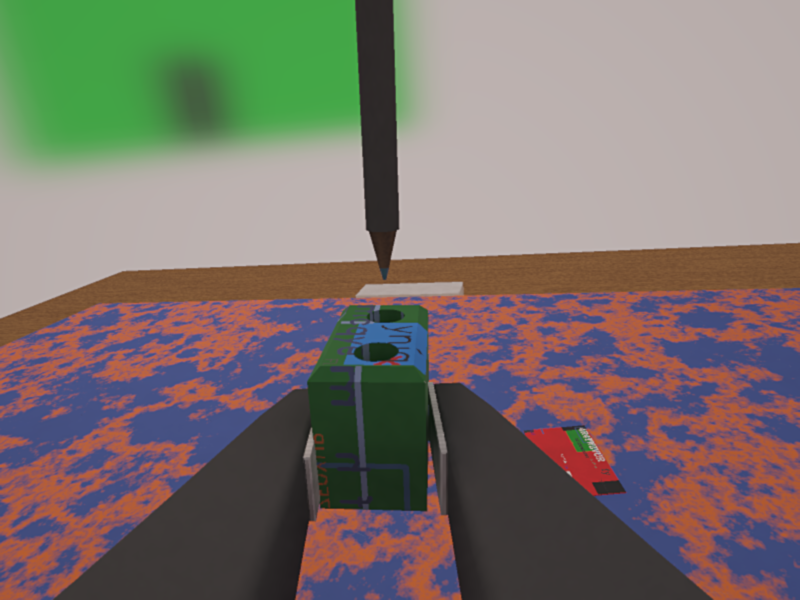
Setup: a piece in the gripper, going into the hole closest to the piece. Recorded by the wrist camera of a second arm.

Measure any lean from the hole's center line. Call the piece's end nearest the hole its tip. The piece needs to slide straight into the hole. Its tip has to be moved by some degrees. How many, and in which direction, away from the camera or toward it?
3 degrees, away from the camera.
